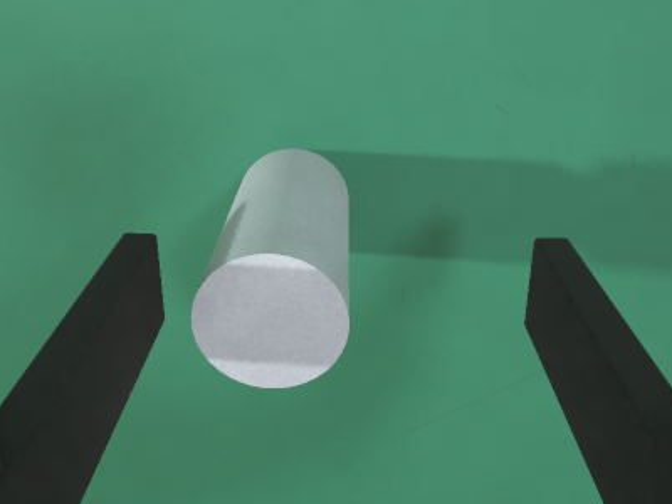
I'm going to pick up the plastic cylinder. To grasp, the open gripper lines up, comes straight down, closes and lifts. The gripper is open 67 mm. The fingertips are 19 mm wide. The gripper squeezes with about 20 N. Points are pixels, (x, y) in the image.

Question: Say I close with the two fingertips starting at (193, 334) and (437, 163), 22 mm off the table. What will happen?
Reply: It's held firmly, and lifts cleanly.
